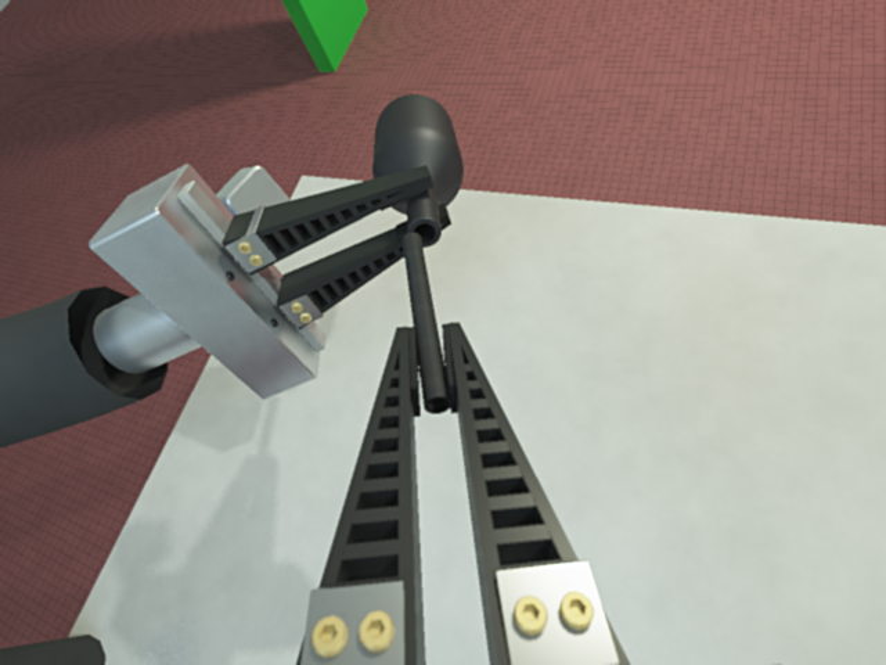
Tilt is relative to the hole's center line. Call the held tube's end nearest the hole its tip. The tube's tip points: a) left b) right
a
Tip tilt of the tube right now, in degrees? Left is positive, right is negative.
+2.9°
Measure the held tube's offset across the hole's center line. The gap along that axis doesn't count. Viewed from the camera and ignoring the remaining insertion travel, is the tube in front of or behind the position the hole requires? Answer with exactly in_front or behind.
in_front
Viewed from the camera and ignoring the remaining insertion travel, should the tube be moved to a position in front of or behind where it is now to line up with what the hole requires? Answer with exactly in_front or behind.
behind
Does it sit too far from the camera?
No.
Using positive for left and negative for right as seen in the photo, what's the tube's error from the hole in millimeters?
+5.9 mm
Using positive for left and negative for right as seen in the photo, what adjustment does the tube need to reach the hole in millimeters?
-5.9 mm
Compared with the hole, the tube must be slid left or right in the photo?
Right
